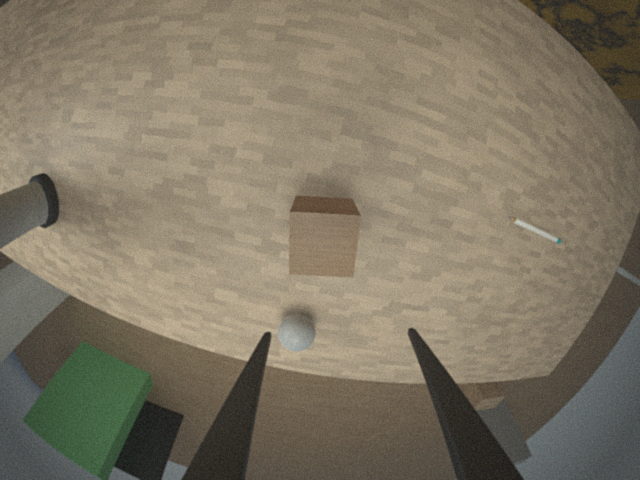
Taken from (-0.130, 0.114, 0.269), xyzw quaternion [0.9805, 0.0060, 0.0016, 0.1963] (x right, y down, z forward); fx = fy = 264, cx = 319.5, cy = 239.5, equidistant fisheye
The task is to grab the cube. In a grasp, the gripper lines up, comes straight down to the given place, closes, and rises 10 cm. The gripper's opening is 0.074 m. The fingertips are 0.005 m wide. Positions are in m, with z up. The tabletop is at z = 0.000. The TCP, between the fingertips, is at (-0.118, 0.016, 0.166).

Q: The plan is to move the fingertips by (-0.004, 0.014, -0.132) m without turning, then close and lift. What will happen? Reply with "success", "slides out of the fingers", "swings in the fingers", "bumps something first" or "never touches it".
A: success

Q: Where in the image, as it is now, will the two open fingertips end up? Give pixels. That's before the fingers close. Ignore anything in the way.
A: (288, 225) and (366, 224)
